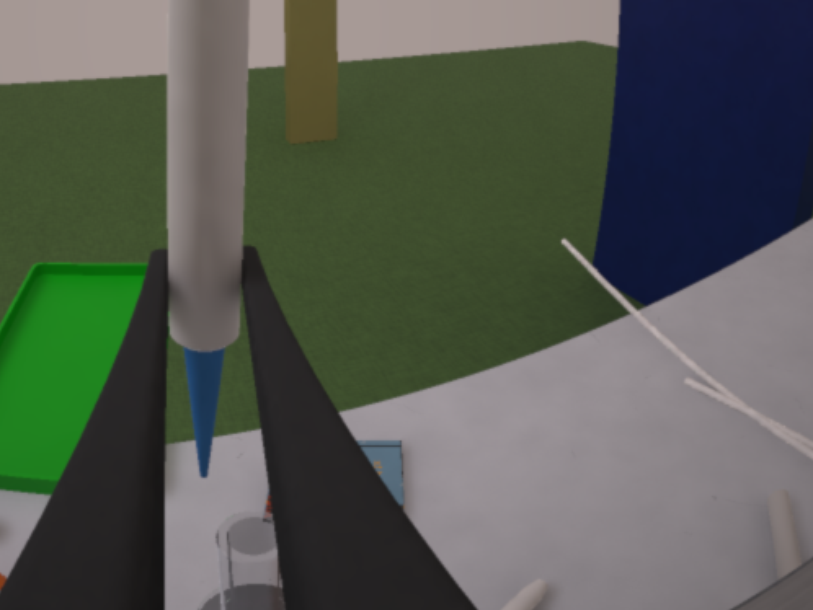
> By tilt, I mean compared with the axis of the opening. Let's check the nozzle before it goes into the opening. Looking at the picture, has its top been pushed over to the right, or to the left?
Right
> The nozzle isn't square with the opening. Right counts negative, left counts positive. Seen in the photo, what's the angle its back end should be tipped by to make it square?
3°
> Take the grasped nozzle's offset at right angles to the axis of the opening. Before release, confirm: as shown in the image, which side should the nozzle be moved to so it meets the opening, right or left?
Right
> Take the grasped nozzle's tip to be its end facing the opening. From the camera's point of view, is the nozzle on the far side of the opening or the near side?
The near side
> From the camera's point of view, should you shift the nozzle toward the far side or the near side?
The far side
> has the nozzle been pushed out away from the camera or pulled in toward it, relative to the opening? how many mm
pulled in toward the camera, 3.9 mm
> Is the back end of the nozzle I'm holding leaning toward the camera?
Yes.
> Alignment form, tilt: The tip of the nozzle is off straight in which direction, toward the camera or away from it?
The tip is off straight by 2° away from the camera.
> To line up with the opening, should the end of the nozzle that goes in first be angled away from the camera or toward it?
toward
